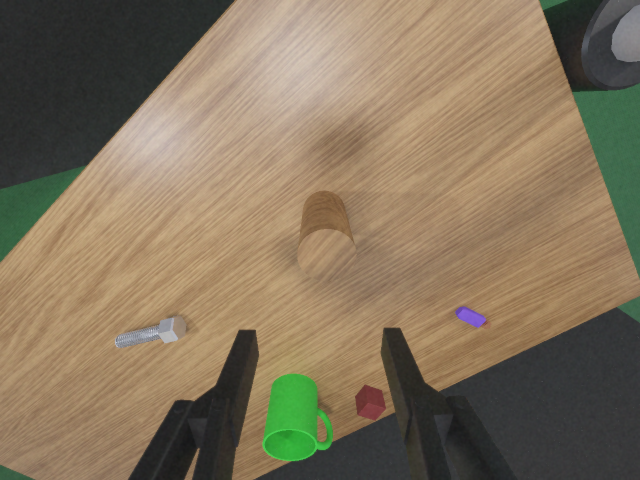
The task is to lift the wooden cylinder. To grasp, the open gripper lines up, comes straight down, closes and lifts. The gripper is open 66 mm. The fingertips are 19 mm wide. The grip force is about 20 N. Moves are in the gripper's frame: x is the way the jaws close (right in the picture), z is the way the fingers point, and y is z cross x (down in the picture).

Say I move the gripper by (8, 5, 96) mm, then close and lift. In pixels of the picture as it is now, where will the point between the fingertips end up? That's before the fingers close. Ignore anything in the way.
(328, 259)

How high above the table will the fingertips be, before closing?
113 mm

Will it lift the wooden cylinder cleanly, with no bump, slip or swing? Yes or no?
No

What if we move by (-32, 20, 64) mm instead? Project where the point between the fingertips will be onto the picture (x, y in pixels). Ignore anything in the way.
(277, 297)

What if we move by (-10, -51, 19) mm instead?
(298, 241)

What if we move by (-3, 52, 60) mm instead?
(316, 333)

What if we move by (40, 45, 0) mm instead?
(387, 397)

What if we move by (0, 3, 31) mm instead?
(319, 308)

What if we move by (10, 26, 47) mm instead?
(333, 318)

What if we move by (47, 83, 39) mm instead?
(380, 382)

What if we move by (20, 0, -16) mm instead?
(362, 367)
